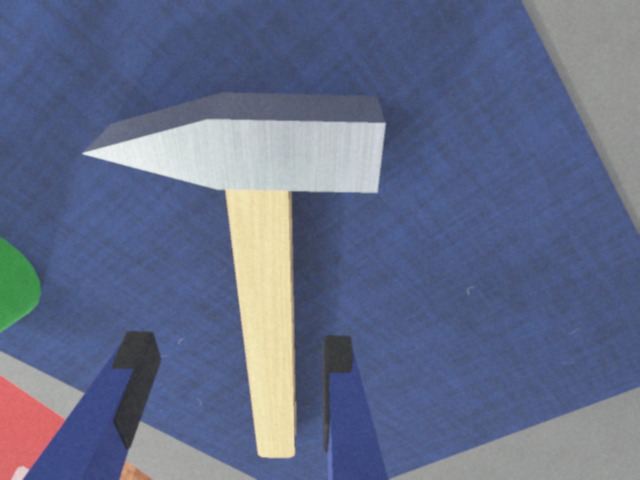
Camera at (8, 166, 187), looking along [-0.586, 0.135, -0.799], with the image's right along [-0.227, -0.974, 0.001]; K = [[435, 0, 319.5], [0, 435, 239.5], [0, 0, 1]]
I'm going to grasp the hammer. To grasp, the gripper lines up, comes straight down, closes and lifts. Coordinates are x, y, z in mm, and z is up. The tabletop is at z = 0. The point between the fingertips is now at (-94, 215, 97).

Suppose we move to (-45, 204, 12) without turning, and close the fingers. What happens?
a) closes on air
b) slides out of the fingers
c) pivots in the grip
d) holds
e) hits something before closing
e

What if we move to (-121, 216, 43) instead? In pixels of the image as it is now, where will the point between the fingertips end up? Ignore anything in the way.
(276, 291)

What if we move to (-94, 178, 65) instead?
(349, 261)
